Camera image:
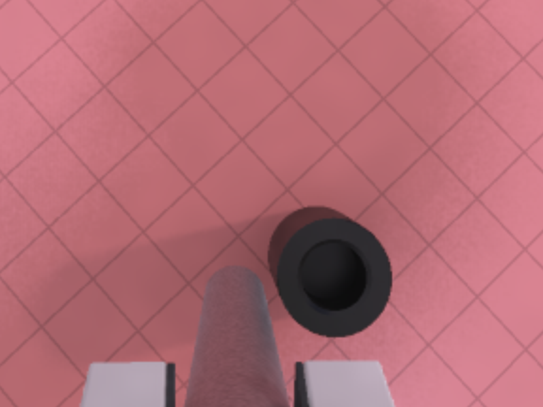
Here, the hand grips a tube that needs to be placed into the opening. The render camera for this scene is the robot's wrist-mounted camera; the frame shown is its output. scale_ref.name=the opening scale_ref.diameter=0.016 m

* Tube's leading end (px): (234, 296)
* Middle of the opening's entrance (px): (334, 277)
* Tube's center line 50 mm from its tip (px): (235, 341)
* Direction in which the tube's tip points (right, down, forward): [0.02, 0.17, 0.99]

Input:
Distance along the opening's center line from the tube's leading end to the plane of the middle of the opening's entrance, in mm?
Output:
Hard to tell when looking along the axis: probably 1 to 26 mm. A look from the side would help.
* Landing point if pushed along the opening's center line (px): (234, 291)

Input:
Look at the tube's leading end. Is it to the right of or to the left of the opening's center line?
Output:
Left

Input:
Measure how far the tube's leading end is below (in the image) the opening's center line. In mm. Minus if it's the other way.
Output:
3.2

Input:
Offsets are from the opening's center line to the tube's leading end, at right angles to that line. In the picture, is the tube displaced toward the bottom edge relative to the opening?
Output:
Yes

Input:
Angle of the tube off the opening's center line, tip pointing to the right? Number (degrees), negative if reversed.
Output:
1
